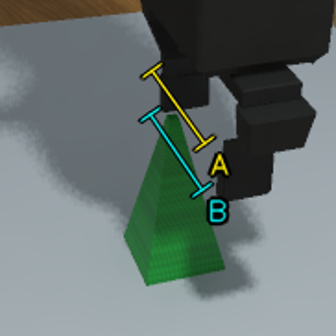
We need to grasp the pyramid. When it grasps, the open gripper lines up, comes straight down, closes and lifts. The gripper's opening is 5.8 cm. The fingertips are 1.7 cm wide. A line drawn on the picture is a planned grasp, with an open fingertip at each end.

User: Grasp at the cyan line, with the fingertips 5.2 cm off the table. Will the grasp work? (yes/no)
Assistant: yes
